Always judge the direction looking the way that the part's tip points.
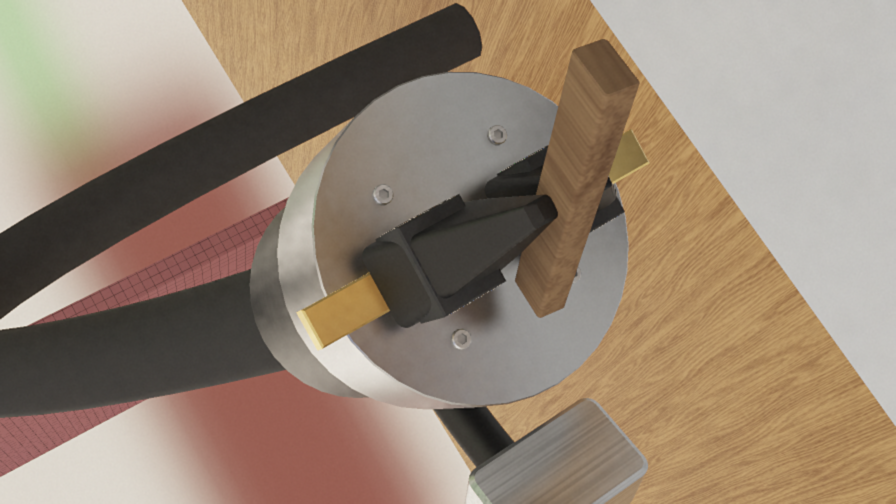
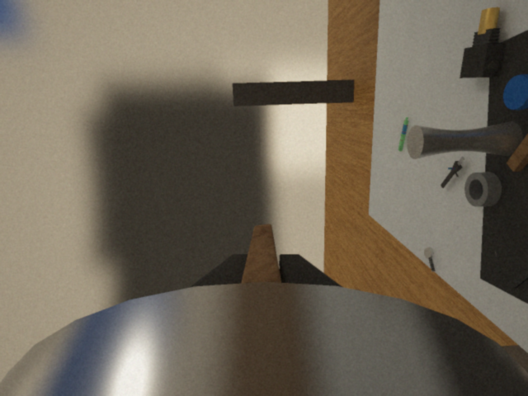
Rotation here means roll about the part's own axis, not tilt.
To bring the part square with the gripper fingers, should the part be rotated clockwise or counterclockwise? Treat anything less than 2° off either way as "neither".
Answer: Clockwise

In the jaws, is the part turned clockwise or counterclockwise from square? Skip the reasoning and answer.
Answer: Counterclockwise
